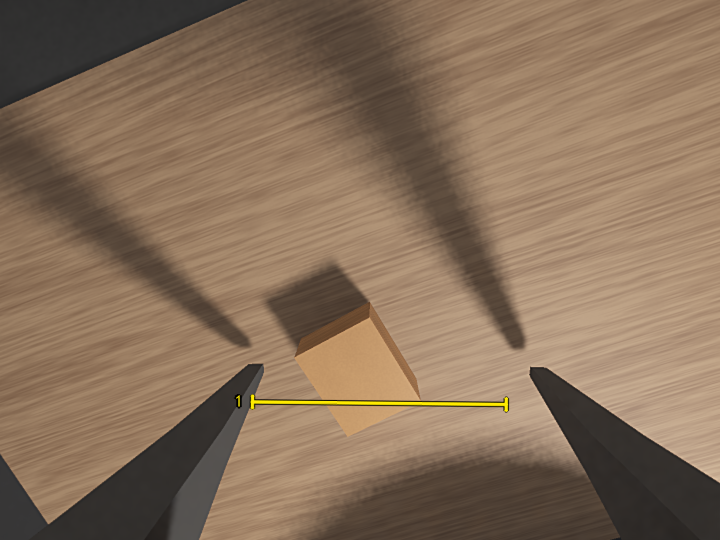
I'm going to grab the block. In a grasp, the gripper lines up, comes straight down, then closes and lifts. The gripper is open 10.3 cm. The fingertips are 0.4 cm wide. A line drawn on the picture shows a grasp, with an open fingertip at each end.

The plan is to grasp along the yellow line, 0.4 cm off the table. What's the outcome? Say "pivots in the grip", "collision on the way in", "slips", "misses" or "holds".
slips
